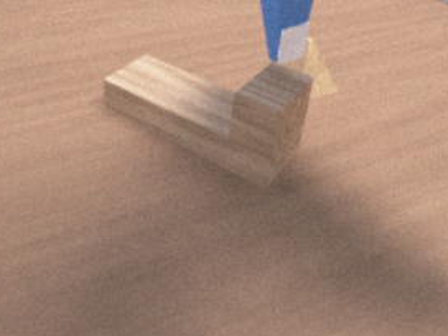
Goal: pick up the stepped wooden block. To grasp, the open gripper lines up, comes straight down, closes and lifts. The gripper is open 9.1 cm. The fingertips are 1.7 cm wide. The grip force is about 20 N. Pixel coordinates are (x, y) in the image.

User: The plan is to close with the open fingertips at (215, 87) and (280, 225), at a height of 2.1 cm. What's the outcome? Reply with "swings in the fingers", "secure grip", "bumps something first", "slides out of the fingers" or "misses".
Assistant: slides out of the fingers
